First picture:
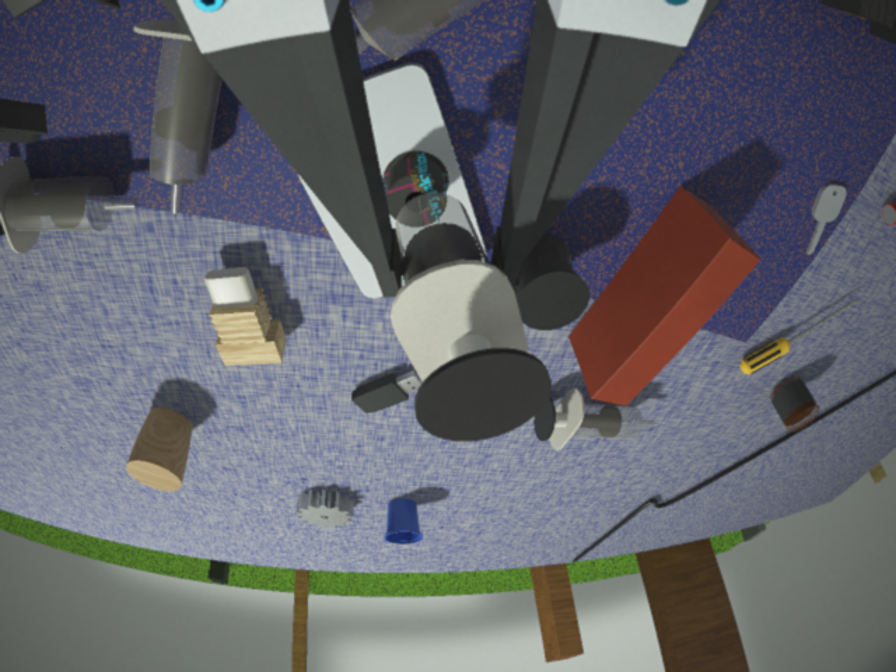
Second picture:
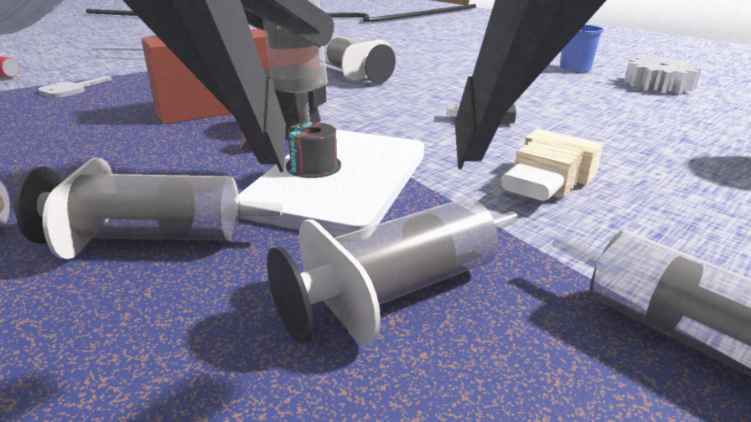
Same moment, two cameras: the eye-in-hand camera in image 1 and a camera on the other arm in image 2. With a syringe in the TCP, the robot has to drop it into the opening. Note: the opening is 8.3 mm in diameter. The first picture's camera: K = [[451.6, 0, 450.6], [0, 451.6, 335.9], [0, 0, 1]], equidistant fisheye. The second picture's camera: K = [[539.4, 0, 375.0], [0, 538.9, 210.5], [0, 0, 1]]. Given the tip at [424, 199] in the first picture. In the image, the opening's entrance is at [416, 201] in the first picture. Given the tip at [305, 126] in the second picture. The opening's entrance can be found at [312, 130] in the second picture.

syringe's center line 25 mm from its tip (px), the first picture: [435, 236]
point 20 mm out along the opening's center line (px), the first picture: [418, 230]
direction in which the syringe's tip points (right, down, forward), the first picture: [-0.18, -0.69, 0.70]
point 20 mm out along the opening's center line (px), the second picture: [310, 85]
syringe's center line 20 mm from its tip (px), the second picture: [299, 81]
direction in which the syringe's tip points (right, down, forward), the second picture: [0.06, 0.90, 0.43]
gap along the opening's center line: 1 mm
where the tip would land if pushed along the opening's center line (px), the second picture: [305, 129]
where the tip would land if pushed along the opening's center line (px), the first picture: [424, 198]

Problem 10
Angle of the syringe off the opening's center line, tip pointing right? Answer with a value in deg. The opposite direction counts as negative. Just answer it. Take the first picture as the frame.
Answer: -5

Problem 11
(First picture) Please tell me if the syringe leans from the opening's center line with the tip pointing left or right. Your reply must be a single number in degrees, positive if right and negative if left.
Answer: -5

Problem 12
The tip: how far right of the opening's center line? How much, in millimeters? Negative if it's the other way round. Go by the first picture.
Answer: 3

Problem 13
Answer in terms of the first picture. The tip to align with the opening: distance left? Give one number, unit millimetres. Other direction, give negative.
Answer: 3

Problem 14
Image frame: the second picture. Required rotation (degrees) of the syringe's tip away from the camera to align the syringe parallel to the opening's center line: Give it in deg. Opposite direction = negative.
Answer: 4

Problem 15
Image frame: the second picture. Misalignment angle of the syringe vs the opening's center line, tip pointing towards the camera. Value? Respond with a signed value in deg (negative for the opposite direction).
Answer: 4

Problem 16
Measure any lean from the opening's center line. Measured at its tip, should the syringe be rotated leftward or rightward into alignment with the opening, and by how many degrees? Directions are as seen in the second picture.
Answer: Leftward, 4°
